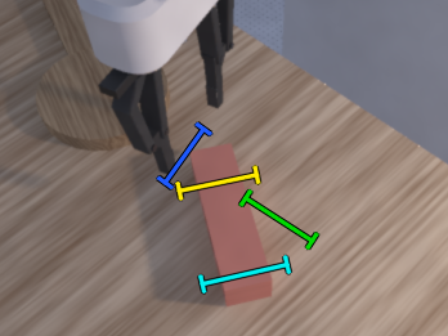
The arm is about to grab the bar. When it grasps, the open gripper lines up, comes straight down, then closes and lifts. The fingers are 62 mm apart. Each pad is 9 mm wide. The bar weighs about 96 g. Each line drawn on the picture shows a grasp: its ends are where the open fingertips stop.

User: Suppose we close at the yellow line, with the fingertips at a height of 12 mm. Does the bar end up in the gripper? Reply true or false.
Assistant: true
